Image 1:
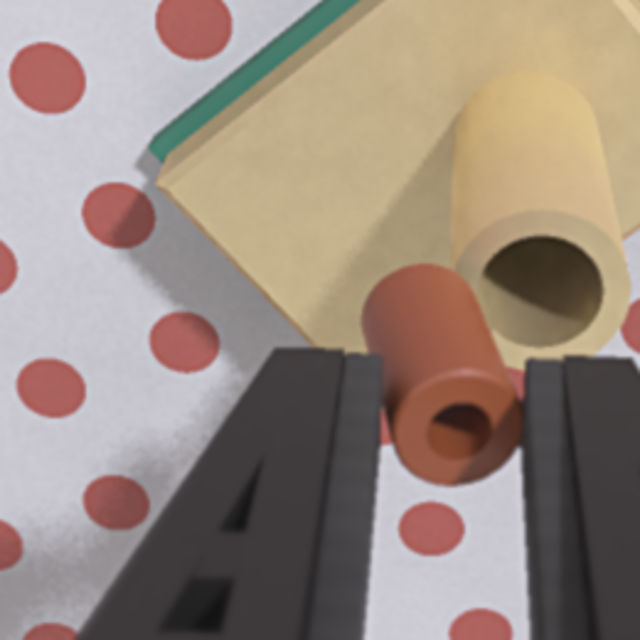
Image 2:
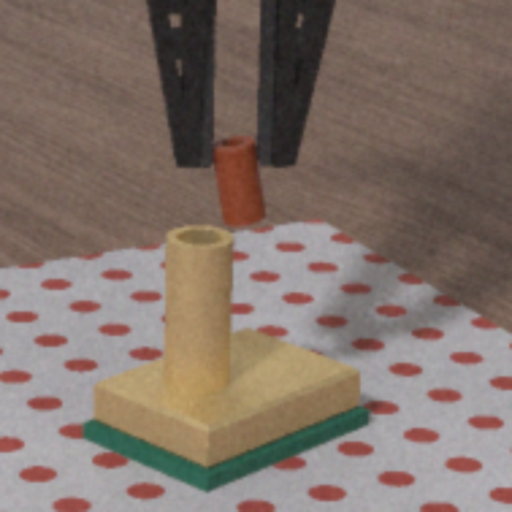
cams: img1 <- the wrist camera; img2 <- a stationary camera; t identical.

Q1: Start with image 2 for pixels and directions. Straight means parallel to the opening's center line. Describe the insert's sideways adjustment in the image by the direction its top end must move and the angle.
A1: Right, 11°
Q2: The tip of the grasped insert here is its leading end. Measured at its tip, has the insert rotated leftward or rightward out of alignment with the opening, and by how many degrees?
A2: Rightward, 11°
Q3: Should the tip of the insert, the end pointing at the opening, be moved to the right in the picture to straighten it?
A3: No
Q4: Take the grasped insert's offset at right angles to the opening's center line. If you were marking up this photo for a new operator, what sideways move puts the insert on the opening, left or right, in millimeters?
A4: Left, 8.3 mm
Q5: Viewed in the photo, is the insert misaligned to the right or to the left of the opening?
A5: Right
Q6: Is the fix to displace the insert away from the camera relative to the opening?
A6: No
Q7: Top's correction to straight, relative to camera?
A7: 2° away from the camera.
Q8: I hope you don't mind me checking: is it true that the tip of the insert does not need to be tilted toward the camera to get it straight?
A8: No
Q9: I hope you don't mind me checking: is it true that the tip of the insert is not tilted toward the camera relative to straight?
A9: Yes
